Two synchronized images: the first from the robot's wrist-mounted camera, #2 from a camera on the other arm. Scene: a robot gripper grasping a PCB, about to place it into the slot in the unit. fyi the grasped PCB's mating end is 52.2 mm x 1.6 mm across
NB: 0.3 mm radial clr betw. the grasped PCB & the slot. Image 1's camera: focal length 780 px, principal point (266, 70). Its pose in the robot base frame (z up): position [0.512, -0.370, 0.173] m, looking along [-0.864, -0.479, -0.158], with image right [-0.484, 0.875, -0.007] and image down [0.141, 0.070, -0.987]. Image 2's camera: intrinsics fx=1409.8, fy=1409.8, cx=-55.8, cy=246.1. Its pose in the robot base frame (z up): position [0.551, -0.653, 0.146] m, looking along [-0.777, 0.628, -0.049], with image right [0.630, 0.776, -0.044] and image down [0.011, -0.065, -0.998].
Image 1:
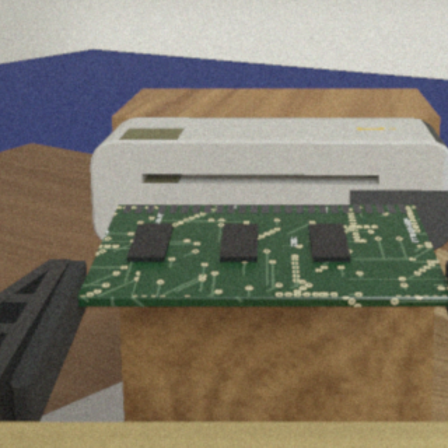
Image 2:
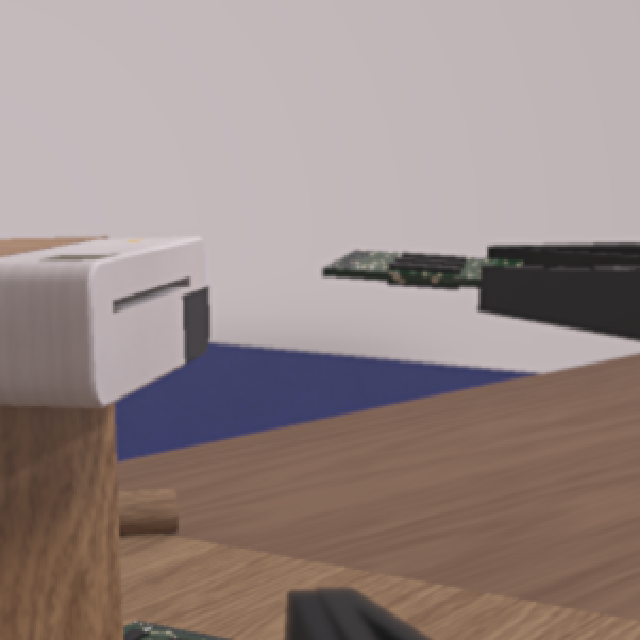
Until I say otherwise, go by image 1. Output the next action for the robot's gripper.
Swing the PCB's back end 3° left and 5° closer to the camera, pivoting on its leading end. Move the PCB 2.0 mm left and 5.7 mm farther from the camera. Then push it straight in.
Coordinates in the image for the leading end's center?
(266, 207)
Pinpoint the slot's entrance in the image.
(260, 179)
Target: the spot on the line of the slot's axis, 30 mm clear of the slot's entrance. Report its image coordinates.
(251, 227)
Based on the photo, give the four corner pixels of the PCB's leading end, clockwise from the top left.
(122, 203), (409, 203), (409, 211), (122, 211)
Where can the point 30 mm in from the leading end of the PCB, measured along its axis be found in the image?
(266, 297)
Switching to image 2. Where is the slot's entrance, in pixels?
(154, 293)
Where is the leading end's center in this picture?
(339, 261)
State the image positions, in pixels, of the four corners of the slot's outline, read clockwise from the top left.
(112, 300), (189, 276), (190, 286), (112, 313)
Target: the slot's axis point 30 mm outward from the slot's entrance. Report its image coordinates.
(313, 292)
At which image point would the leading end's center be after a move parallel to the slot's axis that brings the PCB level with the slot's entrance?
(157, 264)
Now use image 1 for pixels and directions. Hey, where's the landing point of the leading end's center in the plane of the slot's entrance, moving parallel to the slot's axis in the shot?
(272, 156)
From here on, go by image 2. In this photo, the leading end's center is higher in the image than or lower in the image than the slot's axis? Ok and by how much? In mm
Higher, 5.5 mm
